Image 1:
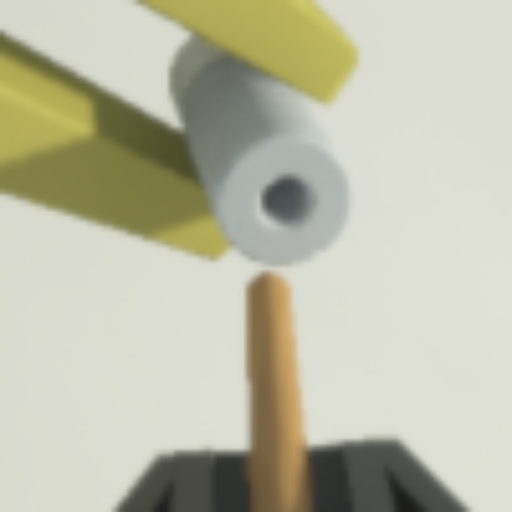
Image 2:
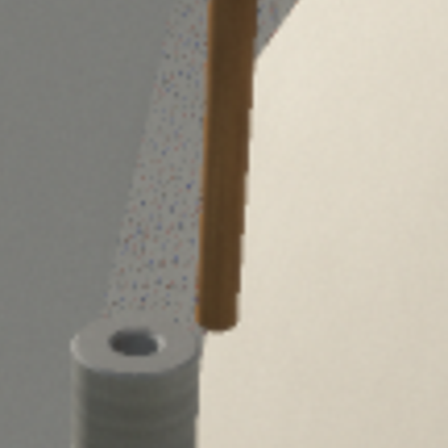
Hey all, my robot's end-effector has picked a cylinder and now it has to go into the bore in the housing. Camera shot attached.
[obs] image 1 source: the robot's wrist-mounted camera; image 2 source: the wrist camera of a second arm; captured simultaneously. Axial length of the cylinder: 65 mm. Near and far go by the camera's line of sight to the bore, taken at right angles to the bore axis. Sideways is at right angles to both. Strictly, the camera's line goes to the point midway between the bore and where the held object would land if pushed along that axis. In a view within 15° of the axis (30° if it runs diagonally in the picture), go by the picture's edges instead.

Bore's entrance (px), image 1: [286, 202]
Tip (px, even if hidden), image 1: [267, 292]
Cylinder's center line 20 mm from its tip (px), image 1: [272, 370]
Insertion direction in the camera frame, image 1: [-0.16, -0.33, 0.93]
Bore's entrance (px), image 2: [136, 341]
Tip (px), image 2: [216, 322]
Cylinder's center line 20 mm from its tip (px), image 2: [226, 149]
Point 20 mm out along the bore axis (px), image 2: [138, 149]
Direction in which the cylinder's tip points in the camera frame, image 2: [0.00, 0.86, 0.51]
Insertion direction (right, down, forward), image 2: [0.00, 0.94, 0.35]
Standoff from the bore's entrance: 0.4 mm
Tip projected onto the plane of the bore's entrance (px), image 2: [216, 326]
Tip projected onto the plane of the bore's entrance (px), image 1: [267, 290]

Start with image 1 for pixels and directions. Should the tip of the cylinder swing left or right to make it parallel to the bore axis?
Left

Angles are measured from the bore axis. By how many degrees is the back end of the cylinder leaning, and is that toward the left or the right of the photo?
6°, toward the left.

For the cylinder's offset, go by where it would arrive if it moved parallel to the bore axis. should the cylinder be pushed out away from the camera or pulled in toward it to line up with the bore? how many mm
pulled in toward the camera, 7.2 mm

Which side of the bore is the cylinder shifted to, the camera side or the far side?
The far side, 7.2 mm.

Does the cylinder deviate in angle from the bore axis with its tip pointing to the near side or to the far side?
Far side
